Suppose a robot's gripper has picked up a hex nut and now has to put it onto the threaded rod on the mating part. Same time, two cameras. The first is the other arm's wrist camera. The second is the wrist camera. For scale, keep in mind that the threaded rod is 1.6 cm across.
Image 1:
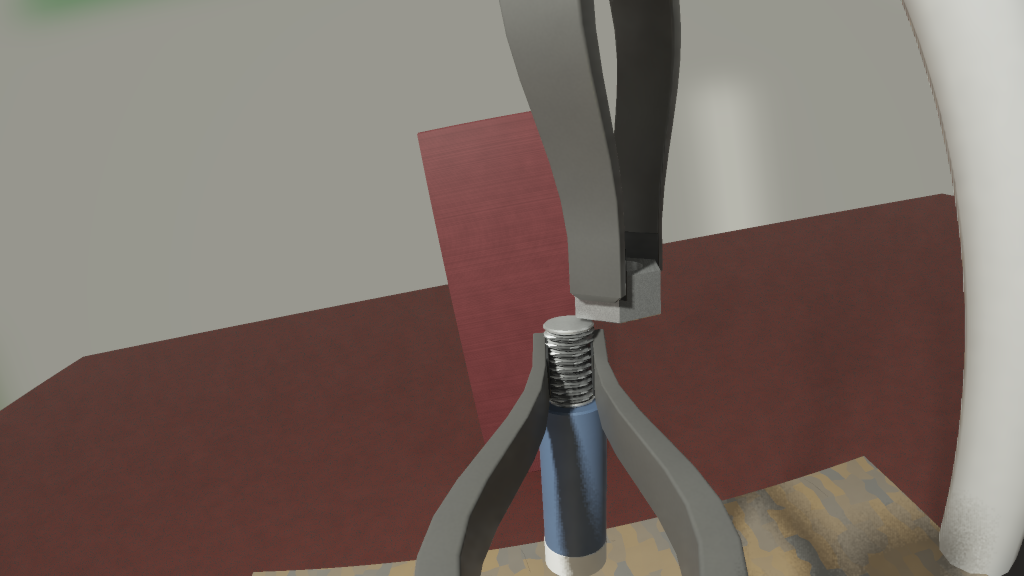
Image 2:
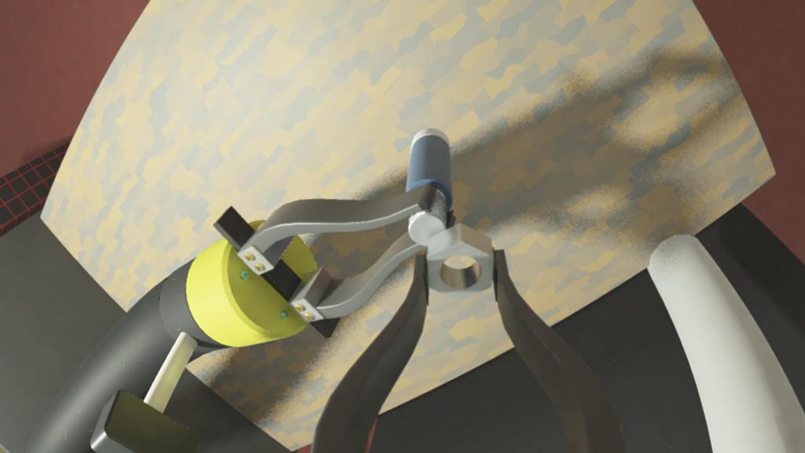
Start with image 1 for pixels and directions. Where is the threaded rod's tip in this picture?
(568, 322)
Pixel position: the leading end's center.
(617, 309)
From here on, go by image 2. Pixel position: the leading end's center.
(459, 252)
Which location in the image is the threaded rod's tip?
(427, 231)
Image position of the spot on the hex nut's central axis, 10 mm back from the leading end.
(460, 267)
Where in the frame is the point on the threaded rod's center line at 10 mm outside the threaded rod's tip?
(426, 244)
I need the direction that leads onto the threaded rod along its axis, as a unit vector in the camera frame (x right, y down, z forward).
[0.07, -0.53, 0.84]
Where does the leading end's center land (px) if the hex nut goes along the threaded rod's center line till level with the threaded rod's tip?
(459, 250)
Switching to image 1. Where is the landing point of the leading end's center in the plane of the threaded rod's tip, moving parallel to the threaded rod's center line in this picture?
(617, 314)
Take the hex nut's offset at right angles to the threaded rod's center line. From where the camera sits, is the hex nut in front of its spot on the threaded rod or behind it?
behind
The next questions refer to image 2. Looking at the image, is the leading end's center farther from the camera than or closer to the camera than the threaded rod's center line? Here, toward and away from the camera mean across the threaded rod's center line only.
Farther
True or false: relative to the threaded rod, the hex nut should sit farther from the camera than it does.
False
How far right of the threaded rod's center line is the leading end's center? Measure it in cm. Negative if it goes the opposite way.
1.3
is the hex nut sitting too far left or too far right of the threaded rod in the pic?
too far right
